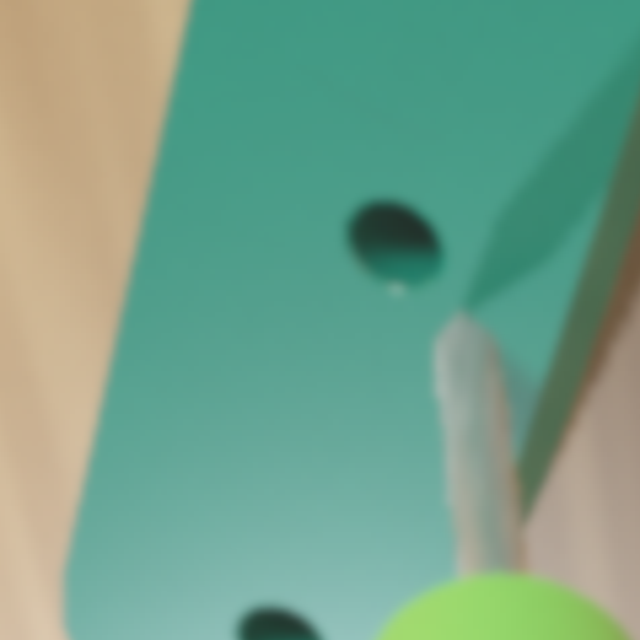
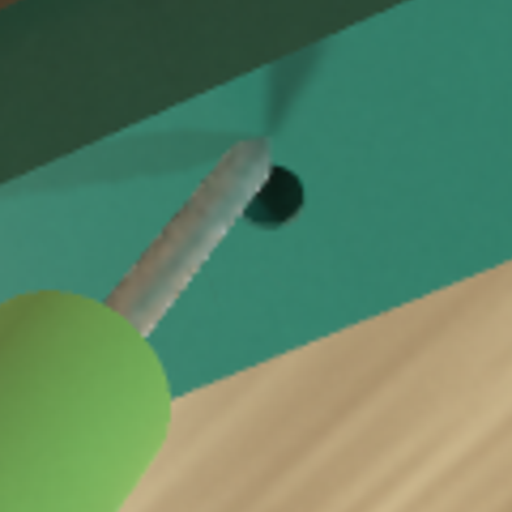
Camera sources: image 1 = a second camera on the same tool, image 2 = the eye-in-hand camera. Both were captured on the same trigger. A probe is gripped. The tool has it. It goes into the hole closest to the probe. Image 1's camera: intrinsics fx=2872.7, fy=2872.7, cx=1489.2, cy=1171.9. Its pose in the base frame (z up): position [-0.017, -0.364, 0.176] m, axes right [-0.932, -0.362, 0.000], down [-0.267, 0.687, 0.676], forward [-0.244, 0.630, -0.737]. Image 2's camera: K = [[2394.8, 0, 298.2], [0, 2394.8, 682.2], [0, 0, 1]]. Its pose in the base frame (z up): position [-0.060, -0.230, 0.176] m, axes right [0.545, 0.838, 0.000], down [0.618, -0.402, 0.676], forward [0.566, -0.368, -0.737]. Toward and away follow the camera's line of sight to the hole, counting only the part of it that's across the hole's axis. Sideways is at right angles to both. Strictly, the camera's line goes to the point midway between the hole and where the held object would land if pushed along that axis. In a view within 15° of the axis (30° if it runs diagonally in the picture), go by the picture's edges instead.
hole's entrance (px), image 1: [395, 246]
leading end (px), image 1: [462, 314]
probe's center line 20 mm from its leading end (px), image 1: [482, 481]
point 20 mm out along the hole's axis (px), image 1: [279, 426]
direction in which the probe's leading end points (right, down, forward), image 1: [-0.31, -0.63, 0.72]
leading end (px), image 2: [268, 139]
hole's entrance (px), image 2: [269, 197]
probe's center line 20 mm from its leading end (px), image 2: [181, 248]
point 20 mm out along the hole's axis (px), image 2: [266, 361]
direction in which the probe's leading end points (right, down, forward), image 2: [0.26, -0.52, 0.81]
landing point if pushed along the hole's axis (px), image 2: [268, 137]
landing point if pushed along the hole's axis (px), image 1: [464, 312]
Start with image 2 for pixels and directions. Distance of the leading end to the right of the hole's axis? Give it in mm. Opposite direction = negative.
-0.2
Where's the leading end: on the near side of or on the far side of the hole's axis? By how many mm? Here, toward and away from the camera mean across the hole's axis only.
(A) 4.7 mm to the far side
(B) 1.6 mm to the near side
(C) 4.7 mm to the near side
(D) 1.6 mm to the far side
C
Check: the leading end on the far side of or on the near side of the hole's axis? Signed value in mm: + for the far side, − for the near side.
-4.7
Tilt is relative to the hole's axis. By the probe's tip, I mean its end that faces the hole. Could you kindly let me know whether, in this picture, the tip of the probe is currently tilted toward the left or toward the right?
The tip is tilted toward the right.
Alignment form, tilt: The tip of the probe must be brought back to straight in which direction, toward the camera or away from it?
The tip must be brought back 9.2° toward the camera.
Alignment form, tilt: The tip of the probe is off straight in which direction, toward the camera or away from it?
The tip is off straight by 9.2° away from the camera.
